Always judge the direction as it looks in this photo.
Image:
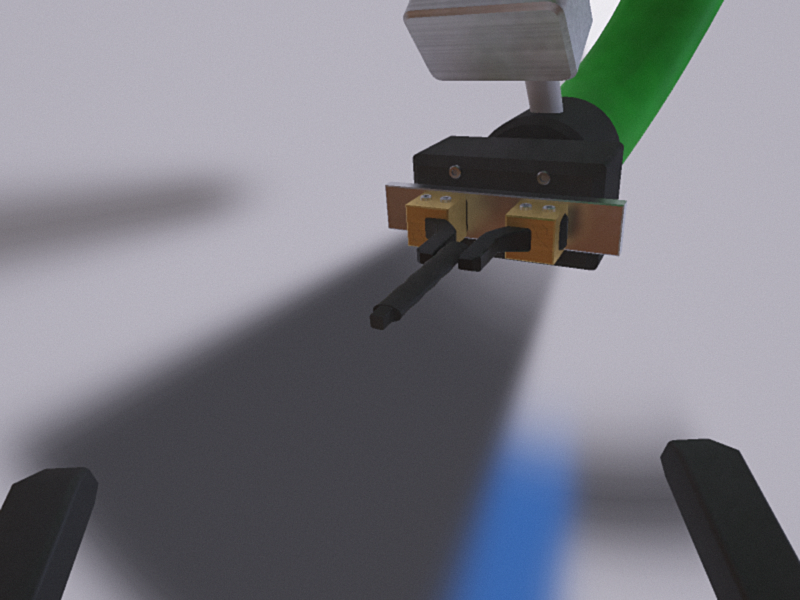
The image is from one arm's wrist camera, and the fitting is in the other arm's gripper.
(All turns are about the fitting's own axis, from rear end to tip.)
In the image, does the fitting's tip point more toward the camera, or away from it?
toward
